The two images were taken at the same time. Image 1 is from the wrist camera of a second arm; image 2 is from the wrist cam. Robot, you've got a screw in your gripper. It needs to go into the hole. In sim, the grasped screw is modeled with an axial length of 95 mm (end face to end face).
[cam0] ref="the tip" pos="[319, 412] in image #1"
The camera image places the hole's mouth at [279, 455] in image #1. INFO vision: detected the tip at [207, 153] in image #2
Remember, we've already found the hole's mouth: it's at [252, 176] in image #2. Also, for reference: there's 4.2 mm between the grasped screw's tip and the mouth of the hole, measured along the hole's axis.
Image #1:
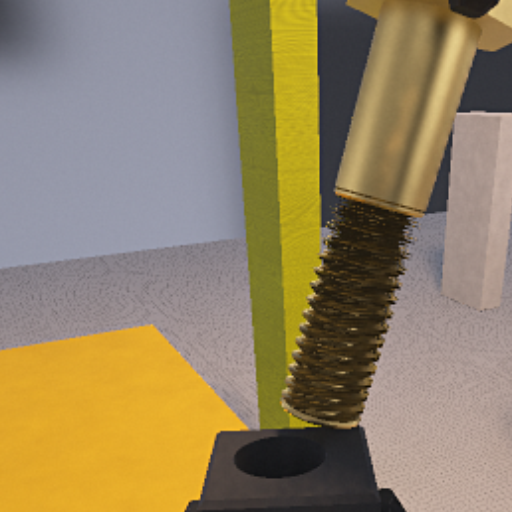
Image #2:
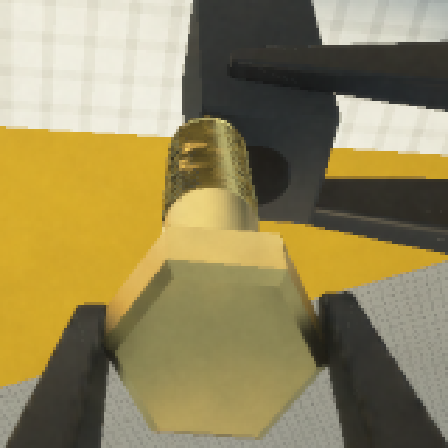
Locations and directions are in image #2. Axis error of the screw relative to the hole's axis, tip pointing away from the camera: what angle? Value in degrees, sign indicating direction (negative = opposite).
17

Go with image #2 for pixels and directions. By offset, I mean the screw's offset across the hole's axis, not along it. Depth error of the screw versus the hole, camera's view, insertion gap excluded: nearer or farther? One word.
nearer
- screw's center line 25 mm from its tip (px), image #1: [349, 308]
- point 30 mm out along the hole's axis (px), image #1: [270, 321]
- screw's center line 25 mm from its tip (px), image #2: [209, 190]
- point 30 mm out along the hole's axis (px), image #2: [261, 255]
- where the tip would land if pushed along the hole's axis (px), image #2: [206, 143]
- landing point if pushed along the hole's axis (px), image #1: [320, 428]

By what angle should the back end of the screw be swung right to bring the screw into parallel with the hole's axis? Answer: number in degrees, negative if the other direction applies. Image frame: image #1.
-17

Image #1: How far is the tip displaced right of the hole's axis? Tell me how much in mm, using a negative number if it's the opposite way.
9.5

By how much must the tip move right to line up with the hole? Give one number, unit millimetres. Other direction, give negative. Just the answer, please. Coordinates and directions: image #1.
-9.5
